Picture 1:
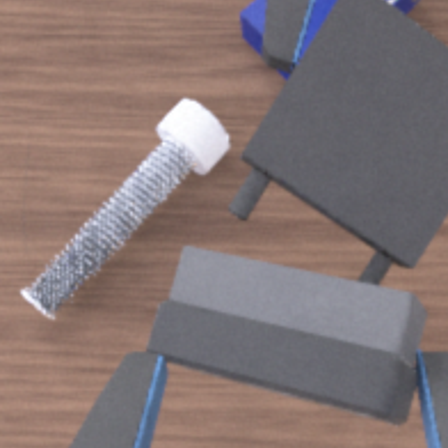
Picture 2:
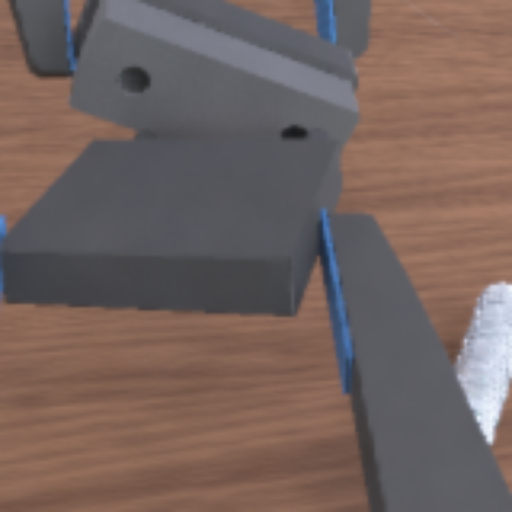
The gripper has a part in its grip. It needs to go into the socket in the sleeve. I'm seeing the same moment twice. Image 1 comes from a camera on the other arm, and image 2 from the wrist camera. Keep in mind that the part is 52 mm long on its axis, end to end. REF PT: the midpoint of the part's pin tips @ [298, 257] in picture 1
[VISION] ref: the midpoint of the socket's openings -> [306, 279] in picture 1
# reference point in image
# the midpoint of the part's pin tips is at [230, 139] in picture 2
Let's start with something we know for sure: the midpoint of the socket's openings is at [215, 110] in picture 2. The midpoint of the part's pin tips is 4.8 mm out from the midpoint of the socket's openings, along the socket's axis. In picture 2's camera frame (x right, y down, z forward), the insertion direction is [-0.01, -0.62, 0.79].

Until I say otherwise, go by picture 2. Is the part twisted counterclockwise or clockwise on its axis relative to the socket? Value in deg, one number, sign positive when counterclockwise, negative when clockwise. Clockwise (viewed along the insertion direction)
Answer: +30
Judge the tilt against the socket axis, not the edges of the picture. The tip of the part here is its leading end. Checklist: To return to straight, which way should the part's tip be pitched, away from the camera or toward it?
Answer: The tip should be pitched 10° toward the camera.
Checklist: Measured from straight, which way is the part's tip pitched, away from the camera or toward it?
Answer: The tip is pitched 10° away from the camera.
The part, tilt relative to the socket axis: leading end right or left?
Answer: right
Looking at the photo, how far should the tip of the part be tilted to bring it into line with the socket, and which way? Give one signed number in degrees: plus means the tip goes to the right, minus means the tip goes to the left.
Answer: -16°
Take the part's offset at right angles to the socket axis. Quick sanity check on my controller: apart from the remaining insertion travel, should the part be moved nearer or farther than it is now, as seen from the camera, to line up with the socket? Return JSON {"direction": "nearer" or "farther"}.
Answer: {"direction": "nearer"}
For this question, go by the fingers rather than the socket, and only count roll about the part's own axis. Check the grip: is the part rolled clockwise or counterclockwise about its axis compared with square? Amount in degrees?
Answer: 6 degrees counterclockwise
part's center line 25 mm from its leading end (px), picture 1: [362, 156]
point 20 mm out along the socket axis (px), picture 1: [331, 188]
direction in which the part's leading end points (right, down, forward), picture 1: [-0.54, 0.84, 0.04]
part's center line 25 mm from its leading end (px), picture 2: [193, 198]
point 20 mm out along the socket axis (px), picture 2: [219, 171]
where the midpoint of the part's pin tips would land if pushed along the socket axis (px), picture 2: [229, 125]
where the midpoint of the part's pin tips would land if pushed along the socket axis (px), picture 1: [292, 278]
